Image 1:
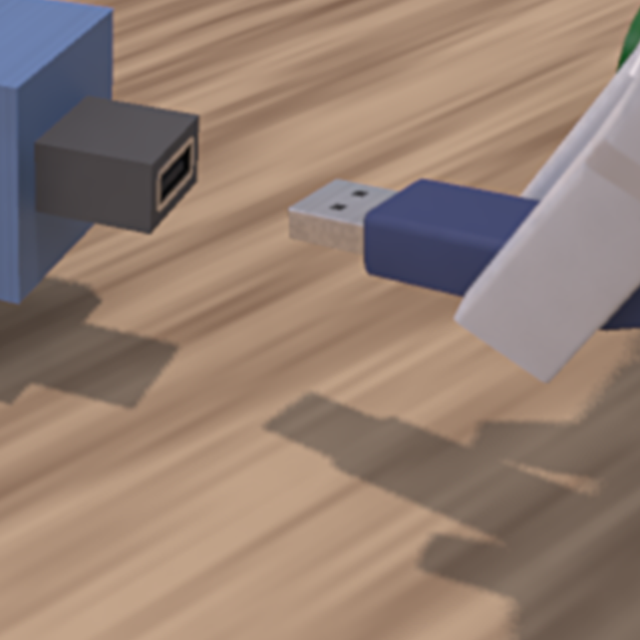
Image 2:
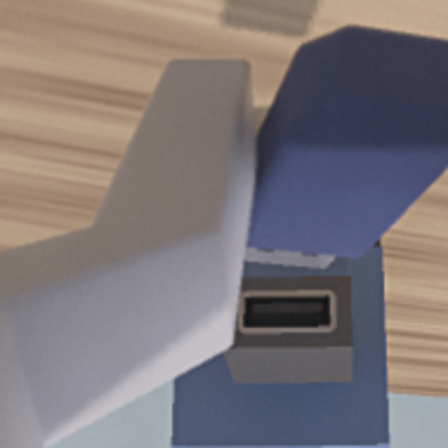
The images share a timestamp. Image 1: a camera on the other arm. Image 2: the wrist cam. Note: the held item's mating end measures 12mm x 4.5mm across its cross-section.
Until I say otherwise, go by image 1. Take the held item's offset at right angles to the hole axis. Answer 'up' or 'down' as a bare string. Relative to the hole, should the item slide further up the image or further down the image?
up
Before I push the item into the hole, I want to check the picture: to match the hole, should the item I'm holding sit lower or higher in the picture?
higher
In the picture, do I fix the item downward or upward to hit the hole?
Fix it upward in the picture.
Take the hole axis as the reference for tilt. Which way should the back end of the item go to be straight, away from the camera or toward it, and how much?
Away from the camera, 17 degrees.
